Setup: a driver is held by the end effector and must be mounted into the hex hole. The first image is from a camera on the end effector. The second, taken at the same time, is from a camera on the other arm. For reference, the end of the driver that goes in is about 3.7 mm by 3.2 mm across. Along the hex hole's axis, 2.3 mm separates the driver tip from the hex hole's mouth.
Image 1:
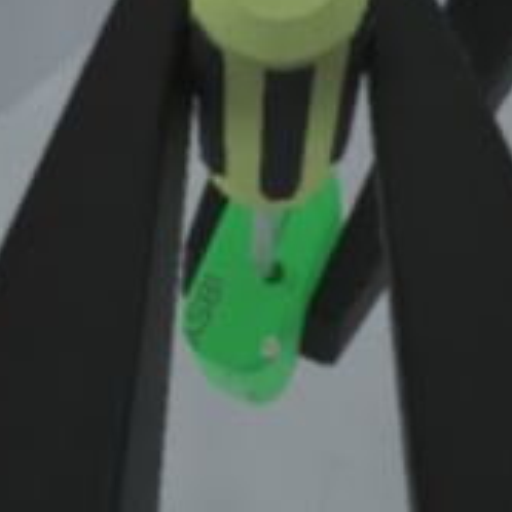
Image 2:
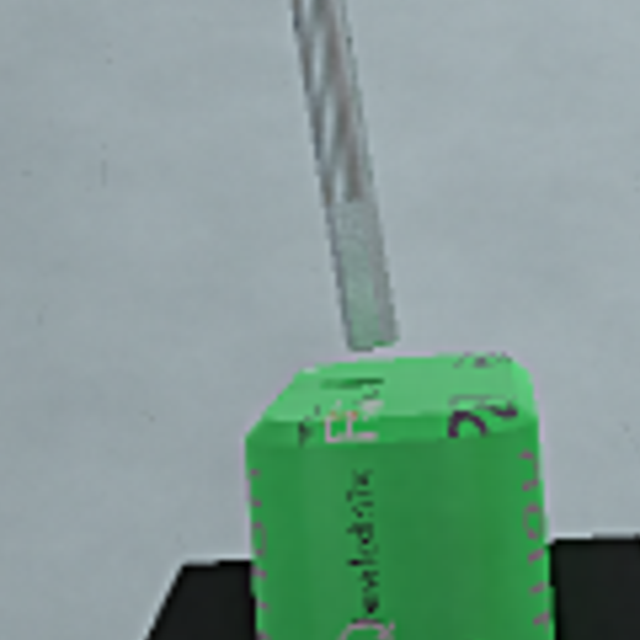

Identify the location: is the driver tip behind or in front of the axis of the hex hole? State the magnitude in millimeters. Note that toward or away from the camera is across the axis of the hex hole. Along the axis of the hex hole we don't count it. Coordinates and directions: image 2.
Behind, 1 mm
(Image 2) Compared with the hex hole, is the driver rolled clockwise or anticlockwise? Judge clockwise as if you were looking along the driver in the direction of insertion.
Anticlockwise
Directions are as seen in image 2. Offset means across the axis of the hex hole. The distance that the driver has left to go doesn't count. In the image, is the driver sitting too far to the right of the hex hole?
Yes
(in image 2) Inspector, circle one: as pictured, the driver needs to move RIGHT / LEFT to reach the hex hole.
Left
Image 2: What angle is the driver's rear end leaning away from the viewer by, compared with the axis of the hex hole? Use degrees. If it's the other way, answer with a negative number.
-1
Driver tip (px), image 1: [262, 268]
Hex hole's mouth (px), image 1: [273, 272]
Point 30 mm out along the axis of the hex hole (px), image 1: [259, 219]
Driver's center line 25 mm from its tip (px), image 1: [264, 225]
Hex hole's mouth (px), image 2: [351, 382]
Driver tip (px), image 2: [373, 345]
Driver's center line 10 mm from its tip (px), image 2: [349, 200]
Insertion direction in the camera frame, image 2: [0.07, 1.00, -0.04]
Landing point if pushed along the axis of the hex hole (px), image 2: [375, 380]
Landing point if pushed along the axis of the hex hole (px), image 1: [263, 272]
